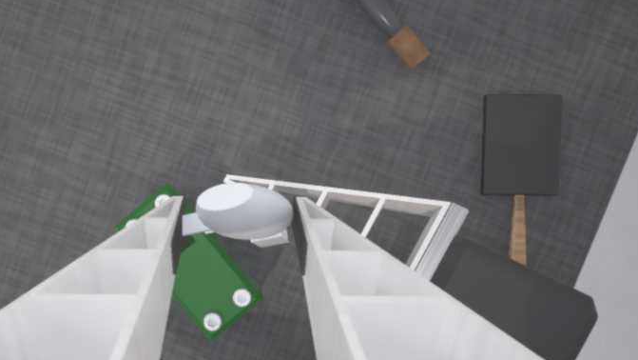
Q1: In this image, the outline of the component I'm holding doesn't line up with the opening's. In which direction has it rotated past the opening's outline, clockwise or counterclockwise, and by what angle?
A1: Clockwise, 29°.
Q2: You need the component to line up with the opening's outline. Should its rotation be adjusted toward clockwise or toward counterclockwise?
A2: It should be adjusted toward counterclockwise.
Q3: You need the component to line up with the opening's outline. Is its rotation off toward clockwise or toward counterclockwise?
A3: It's off toward clockwise.
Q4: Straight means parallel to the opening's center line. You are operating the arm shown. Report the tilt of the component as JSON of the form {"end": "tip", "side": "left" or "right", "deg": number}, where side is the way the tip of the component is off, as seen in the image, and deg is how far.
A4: {"end": "tip", "side": "right", "deg": 13}
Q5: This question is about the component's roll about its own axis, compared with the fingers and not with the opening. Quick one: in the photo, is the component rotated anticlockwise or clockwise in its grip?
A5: It's rotated anticlockwise in its grip.
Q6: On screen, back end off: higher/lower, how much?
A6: Higher, 9°
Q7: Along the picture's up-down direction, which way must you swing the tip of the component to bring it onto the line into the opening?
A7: Upward
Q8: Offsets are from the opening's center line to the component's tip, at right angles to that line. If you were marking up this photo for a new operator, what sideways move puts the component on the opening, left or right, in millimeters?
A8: Left, 33.5 mm
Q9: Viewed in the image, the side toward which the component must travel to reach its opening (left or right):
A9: Left
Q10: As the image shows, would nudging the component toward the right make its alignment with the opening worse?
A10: Yes
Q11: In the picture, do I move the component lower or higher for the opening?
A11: Move it lower in the picture.
